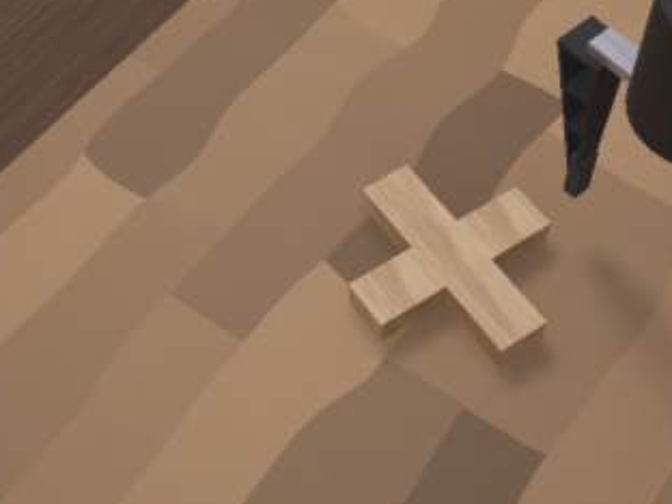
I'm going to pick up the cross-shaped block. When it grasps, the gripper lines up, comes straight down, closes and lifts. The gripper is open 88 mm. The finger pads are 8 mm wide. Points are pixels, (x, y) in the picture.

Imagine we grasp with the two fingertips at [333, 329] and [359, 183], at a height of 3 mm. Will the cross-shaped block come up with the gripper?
No.
